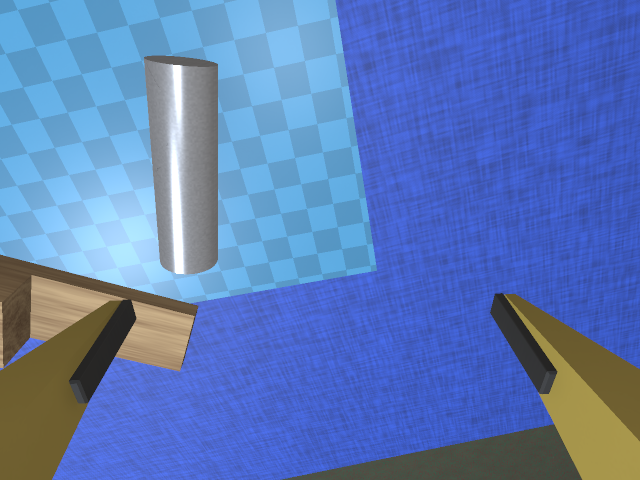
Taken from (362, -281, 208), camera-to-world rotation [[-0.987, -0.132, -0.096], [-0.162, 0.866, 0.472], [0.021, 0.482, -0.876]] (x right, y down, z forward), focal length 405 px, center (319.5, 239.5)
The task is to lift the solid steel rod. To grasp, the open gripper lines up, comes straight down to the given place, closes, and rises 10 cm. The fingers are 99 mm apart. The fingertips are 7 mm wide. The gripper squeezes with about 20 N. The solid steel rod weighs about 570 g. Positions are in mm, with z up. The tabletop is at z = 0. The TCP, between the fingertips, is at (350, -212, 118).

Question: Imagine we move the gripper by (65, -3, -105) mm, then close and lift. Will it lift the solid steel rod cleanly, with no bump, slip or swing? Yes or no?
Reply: Yes
